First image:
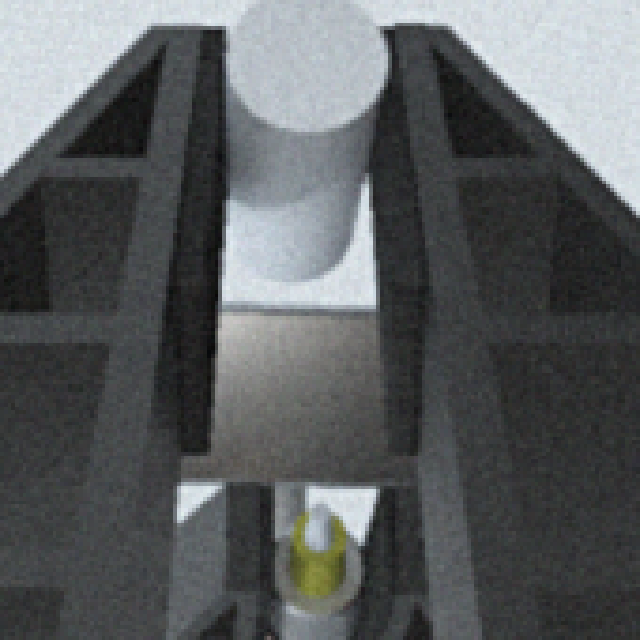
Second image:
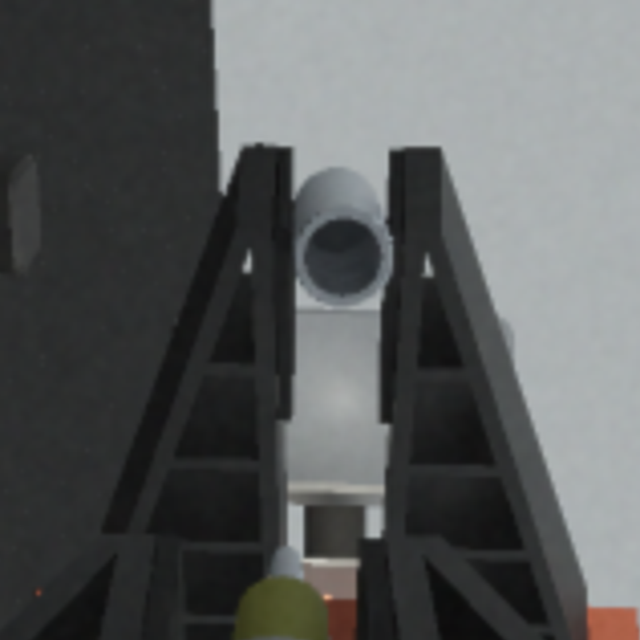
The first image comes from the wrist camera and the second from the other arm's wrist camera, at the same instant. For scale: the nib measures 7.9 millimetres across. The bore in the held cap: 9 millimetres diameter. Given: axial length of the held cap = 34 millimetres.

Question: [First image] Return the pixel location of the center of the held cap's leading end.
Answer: (290, 223)
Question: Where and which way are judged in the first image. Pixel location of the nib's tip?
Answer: (321, 512)
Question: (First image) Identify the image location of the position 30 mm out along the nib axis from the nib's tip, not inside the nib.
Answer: (327, 431)
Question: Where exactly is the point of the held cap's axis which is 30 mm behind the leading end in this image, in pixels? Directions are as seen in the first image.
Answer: (304, 83)
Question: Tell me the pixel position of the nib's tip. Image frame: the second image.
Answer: (287, 559)
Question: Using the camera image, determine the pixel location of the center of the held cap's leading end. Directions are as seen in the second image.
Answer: (343, 257)
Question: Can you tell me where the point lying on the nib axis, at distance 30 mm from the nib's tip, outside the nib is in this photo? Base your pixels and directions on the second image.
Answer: (297, 429)
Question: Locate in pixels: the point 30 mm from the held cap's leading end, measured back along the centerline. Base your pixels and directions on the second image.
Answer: (337, 217)
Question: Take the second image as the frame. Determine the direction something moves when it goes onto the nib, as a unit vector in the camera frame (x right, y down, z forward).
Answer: [-0.06, 0.45, -0.89]
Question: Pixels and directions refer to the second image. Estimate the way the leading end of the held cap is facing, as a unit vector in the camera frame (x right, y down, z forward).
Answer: [-0.03, 0.36, -0.93]
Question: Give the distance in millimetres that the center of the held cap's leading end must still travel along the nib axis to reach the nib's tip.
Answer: 66.9 mm
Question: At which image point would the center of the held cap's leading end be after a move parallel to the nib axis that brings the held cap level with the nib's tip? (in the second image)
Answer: (339, 485)
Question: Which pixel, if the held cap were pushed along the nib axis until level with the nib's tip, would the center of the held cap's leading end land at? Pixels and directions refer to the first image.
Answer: (287, 458)
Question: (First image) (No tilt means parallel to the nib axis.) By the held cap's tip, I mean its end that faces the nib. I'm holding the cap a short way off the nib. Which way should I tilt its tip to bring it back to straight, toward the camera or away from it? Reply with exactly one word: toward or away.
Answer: toward
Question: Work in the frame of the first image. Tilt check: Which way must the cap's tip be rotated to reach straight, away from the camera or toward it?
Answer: The tip must be rotated 6° toward the camera.
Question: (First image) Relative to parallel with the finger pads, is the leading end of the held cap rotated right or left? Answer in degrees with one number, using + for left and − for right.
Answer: 2
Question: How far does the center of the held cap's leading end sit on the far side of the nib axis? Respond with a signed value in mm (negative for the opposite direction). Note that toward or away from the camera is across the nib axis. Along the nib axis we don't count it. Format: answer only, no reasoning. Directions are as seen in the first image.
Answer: 6.6
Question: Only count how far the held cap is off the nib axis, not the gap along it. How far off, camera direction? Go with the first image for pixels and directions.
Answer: 6.6 mm too far from the camera.
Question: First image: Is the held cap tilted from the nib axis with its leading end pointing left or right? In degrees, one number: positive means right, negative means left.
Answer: -2
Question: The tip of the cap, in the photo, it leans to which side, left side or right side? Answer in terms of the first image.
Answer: left
